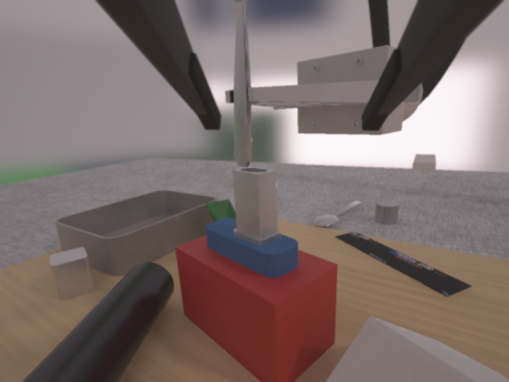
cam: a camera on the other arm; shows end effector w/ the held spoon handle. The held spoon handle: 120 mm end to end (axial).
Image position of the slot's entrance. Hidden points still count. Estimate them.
[253, 170]

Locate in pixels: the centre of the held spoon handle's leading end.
[243, 166]

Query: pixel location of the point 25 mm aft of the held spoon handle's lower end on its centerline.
[242, 119]

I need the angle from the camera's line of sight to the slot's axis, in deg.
80 deg

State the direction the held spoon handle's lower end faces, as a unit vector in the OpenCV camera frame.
[0.00, 0.95, 0.30]

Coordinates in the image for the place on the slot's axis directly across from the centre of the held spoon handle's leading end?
[253, 166]

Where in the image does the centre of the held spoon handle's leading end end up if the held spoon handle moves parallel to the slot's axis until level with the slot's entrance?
[243, 169]

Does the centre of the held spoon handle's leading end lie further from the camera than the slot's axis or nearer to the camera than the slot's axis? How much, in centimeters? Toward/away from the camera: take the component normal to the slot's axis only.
Unclear from this view: probably between 0.20 cm nearer and 1.10 cm further. I'd look again from closer, or from another side.

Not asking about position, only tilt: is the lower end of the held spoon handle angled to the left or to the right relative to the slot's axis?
Left

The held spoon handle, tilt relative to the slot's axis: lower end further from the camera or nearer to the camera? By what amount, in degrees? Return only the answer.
Further, 1 deg

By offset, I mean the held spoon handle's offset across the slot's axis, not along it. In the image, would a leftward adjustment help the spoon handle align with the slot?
No

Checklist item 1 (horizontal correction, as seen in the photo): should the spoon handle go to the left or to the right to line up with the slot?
Right

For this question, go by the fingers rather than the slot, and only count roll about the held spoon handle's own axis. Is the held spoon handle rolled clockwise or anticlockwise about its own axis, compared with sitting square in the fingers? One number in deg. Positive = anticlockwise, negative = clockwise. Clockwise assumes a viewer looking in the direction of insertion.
0
